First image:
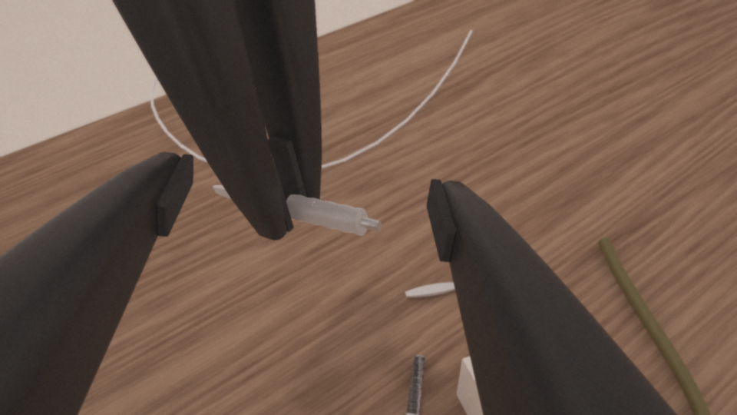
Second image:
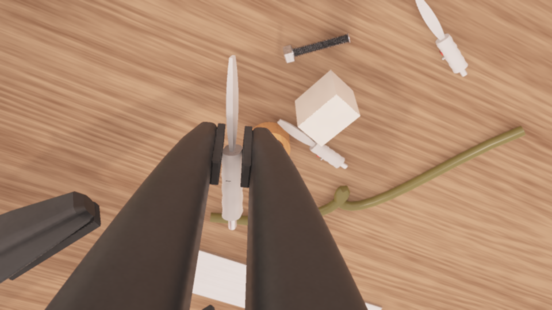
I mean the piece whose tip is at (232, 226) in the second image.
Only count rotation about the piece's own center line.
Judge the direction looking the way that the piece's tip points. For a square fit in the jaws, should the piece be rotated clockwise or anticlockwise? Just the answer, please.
anticlockwise
